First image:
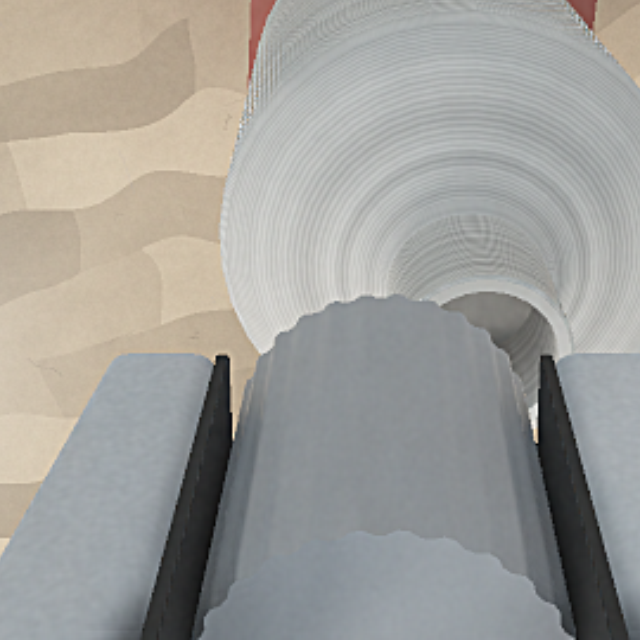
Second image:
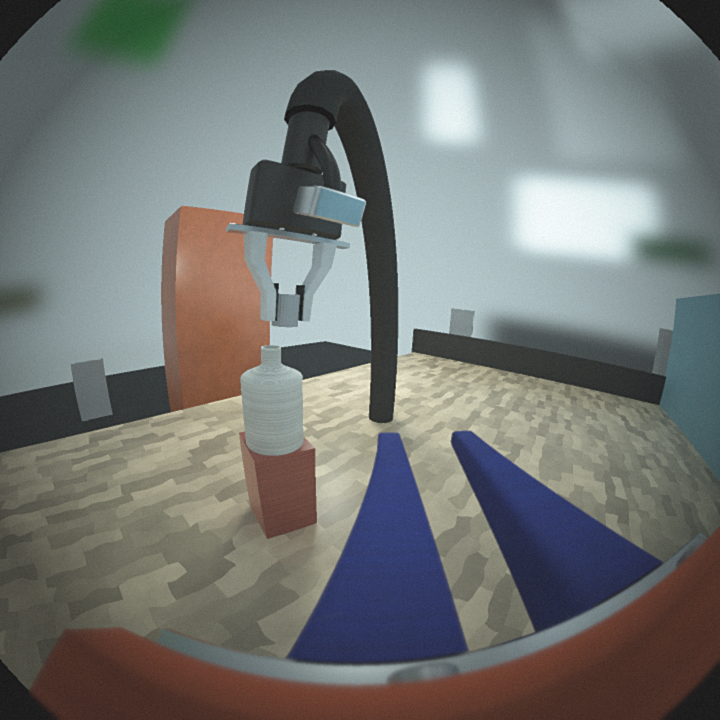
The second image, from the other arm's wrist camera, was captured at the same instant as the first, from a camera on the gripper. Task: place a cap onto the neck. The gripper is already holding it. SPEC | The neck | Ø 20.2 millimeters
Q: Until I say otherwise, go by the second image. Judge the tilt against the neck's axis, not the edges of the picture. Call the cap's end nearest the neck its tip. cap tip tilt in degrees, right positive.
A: -2
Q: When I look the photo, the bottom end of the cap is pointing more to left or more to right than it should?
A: left
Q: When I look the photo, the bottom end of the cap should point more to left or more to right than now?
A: right
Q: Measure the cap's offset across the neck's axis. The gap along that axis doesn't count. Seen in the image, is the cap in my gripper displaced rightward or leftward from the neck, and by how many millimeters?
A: Rightward, 13.4 mm
